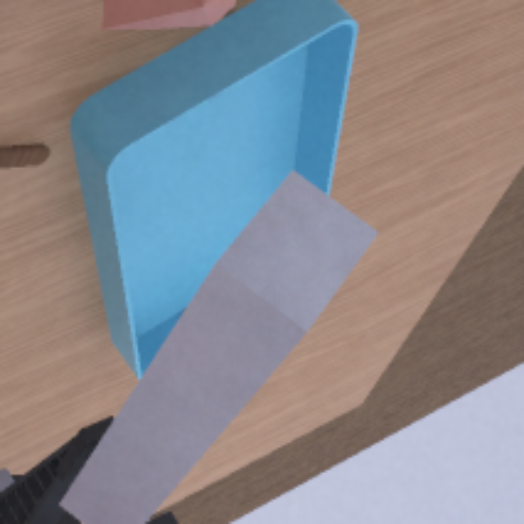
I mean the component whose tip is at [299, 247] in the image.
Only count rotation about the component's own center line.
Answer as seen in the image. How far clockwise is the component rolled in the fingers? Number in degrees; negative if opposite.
-24
